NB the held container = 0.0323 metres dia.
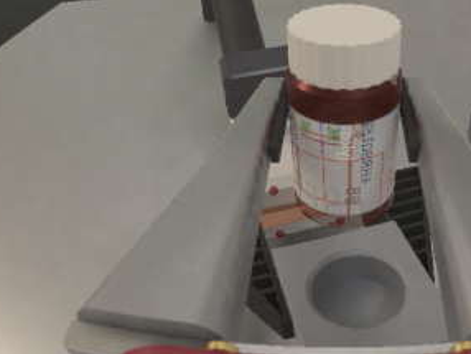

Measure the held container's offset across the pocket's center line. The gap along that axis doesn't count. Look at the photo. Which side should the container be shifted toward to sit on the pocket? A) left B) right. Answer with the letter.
B

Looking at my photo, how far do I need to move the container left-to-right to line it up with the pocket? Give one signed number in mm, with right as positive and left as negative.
+5.5 mm

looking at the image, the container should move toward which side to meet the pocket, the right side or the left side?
the right side

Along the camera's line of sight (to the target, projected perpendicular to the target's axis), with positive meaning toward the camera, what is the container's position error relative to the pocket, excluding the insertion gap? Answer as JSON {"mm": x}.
{"mm": -3.1}

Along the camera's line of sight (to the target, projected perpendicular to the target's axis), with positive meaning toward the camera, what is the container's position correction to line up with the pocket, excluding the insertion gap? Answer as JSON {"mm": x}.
{"mm": 3.1}

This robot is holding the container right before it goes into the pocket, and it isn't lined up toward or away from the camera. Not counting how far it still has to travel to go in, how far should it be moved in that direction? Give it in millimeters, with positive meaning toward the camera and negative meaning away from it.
+3.1 mm
